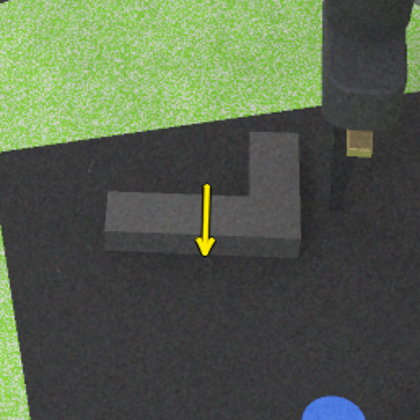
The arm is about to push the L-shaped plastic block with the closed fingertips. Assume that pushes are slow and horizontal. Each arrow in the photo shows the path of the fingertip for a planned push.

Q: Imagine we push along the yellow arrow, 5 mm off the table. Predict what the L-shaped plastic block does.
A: It slides, and turns counterclockwise by about 20° (seen from above).

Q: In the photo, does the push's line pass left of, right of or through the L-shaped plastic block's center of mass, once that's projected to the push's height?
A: Left of it

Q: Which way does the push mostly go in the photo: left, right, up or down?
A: down

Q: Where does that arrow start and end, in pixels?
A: From (207, 186) to (205, 252)
